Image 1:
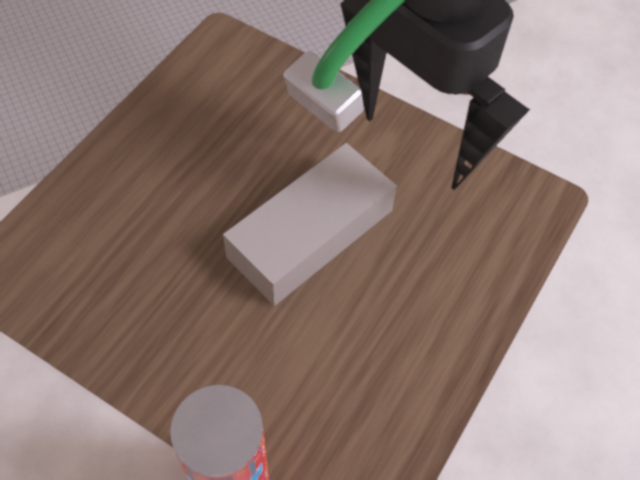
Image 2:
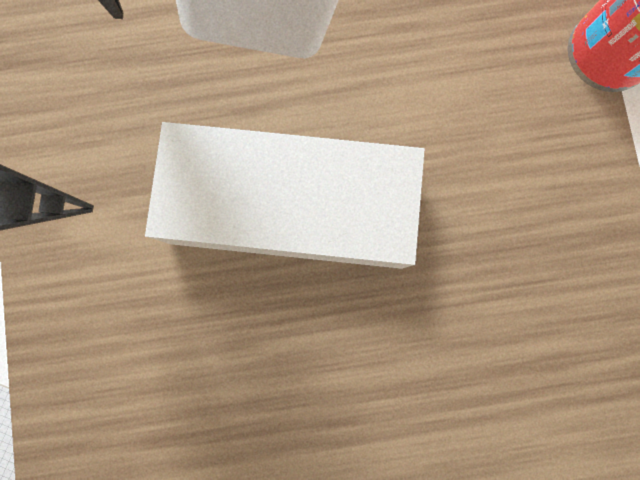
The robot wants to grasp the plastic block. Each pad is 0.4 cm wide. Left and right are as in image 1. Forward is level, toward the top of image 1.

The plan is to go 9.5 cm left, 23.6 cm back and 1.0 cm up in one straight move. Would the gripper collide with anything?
No.
